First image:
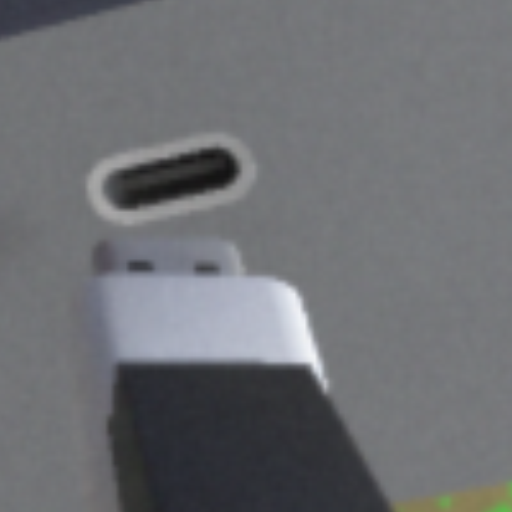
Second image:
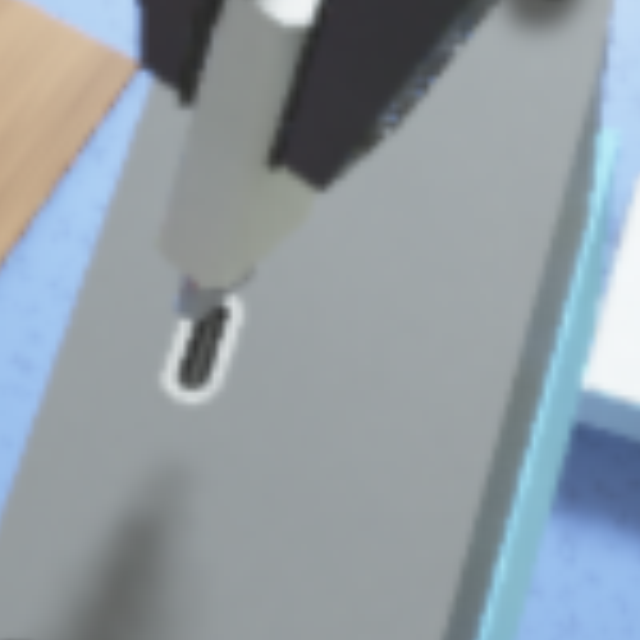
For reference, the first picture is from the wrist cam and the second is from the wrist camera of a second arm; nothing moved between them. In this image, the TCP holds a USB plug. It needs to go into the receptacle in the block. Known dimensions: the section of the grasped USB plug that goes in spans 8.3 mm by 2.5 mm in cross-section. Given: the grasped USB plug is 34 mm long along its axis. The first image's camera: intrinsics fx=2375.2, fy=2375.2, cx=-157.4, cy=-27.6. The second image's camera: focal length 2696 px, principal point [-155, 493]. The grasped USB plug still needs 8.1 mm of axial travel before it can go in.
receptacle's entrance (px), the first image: [170, 178]
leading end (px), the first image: [164, 254]
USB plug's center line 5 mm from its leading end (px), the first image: [175, 303]
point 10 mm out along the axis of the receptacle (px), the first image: [144, 248]
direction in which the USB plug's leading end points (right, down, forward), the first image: [0.00, -0.43, 0.90]
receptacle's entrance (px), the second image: [202, 345]
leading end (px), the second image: [214, 290]
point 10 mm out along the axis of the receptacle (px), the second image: [193, 279]
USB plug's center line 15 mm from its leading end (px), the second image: [255, 157]
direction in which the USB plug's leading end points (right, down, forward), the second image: [-0.08, 0.57, 0.82]
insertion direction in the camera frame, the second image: [0.18, 0.45, 0.88]
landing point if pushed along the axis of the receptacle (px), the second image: [221, 344]
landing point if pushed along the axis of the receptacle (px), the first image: [184, 197]
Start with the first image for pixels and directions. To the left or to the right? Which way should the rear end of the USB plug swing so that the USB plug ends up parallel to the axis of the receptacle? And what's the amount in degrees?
17 deg left
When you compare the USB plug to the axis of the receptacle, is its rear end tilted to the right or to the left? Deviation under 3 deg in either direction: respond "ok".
right
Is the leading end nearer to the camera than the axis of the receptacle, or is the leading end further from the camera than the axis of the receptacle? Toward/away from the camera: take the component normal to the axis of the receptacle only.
further
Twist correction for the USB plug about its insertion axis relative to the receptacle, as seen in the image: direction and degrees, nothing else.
counterclockwise 23°
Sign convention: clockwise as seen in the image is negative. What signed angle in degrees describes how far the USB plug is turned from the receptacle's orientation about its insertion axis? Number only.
-23
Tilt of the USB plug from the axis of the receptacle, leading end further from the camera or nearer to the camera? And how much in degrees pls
2 deg nearer
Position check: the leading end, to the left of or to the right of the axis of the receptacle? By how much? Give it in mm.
1.2 mm right
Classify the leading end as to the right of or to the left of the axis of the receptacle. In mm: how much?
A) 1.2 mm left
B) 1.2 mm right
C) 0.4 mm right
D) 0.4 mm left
B
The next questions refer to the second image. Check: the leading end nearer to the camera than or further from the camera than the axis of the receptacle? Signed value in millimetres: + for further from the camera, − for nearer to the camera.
-0.1
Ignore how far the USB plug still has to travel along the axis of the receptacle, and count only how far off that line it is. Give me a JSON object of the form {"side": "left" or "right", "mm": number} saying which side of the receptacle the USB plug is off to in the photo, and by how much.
{"side": "right", "mm": 1.4}
